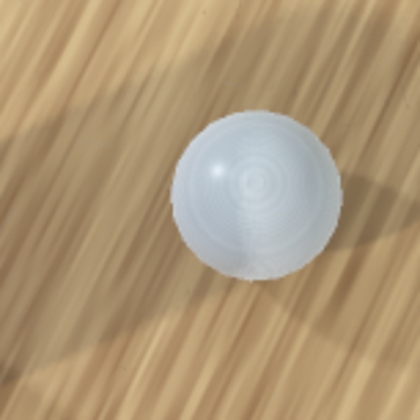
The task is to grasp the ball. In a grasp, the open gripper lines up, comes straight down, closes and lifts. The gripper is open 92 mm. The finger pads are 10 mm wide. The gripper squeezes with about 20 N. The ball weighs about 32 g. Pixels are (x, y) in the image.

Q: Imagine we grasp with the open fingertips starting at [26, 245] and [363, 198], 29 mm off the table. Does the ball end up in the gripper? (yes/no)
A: yes
